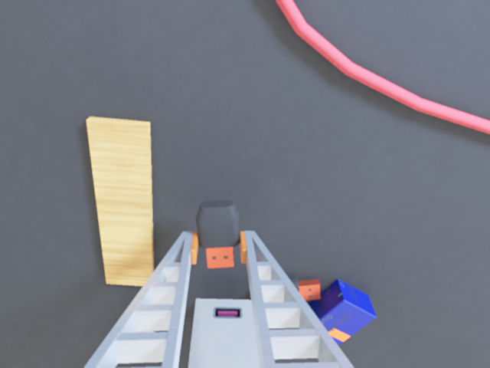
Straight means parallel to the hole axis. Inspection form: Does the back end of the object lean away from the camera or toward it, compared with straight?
The back end leans 7° away from the camera.
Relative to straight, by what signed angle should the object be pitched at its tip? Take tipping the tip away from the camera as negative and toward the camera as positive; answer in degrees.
-7°
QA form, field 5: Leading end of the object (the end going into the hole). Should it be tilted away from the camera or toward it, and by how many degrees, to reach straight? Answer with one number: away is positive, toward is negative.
7°
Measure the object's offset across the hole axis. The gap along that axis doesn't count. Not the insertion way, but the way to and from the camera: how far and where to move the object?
3 mm closer to the camera
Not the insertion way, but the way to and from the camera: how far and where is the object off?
3 mm too far from the camera
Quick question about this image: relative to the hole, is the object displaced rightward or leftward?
It's displaced leftward.
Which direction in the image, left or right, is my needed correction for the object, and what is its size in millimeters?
Right, 4 mm
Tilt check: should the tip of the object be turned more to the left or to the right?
left
